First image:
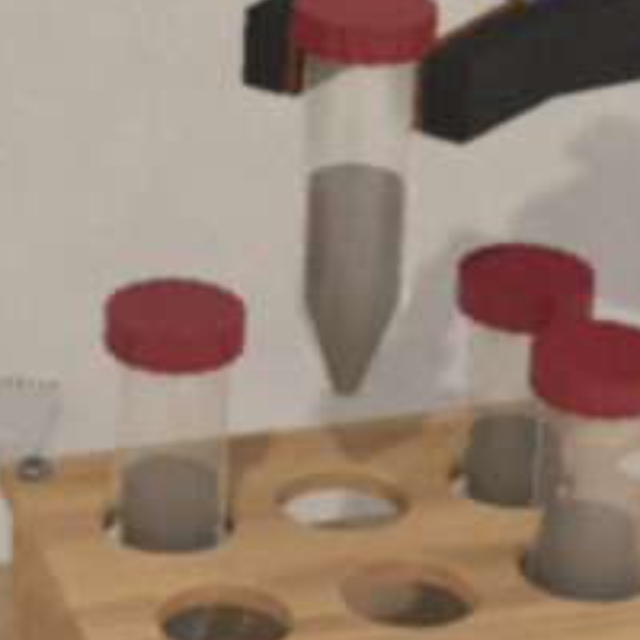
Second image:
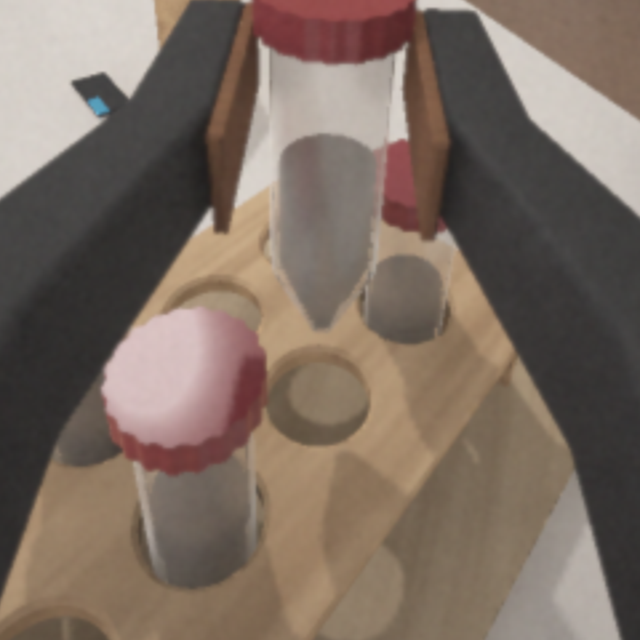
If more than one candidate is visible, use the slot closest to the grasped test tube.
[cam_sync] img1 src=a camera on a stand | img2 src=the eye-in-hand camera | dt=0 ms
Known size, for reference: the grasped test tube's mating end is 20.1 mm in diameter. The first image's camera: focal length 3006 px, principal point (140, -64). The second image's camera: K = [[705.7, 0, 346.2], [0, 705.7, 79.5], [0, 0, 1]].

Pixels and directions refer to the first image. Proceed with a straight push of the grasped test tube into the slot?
Yes. It's lined up and straight, so push it straight in.
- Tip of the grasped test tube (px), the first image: (345, 393)
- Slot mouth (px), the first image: (343, 496)
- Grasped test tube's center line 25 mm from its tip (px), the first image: (352, 267)
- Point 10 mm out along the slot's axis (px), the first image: (345, 447)
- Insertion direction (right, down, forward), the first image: [-0.02, 0.95, 0.32]
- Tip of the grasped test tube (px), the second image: (321, 323)
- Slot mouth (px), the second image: (318, 393)
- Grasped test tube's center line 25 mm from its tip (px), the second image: (325, 232)
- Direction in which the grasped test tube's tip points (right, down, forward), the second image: [-0.05, 0.86, 0.51]
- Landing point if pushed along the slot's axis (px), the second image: (318, 389)
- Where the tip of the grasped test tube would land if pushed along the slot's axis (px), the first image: (340, 498)
